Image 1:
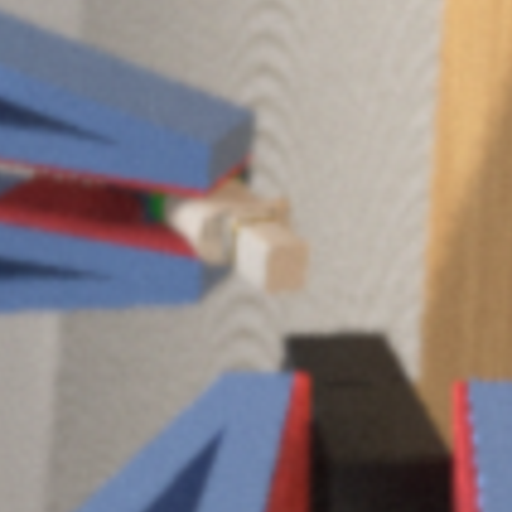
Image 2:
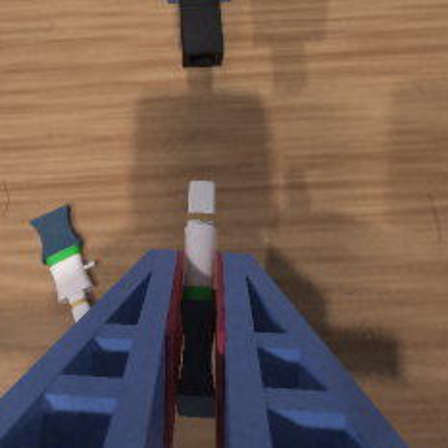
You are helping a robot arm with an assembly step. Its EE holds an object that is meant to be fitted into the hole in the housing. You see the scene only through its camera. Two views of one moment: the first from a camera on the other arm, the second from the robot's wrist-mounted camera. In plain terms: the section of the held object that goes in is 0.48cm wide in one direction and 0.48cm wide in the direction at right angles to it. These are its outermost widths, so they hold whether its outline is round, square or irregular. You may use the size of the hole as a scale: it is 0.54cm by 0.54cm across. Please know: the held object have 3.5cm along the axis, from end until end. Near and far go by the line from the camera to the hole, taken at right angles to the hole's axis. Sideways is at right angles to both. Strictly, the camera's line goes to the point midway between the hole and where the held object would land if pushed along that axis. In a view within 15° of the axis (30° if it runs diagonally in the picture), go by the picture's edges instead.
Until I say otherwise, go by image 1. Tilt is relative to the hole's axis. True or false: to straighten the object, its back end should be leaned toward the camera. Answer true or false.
false
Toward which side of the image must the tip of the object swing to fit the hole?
Left
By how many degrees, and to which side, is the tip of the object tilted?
16° to the right
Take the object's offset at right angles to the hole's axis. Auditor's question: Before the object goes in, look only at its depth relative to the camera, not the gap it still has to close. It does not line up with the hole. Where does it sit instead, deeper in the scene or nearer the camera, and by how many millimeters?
Nearer the camera, 1.9 mm
